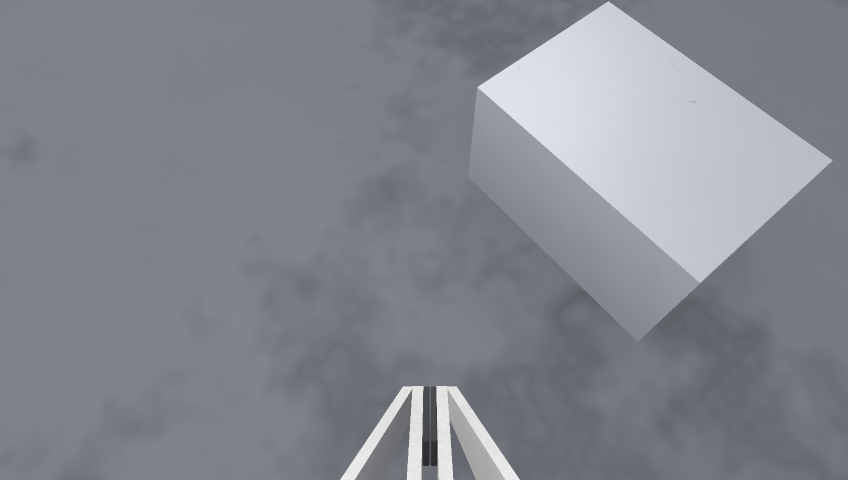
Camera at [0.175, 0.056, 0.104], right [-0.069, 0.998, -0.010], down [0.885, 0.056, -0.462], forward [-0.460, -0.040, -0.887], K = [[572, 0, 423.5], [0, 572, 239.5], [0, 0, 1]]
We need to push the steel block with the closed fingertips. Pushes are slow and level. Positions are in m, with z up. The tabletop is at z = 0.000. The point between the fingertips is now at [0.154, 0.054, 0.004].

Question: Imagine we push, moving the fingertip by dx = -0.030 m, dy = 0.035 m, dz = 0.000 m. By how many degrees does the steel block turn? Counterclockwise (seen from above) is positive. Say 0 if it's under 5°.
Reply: 20

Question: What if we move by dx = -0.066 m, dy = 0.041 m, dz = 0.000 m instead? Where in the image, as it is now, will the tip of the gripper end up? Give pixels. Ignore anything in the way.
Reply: [631, 109]
